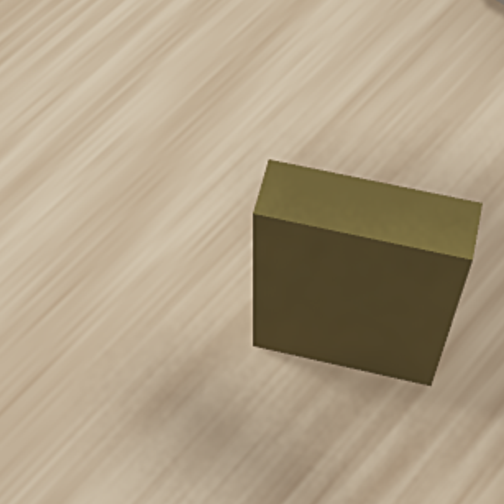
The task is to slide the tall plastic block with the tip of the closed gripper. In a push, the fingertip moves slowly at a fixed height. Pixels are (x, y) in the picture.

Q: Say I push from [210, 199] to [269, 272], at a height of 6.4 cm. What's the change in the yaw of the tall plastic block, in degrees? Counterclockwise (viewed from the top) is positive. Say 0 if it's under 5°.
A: 20
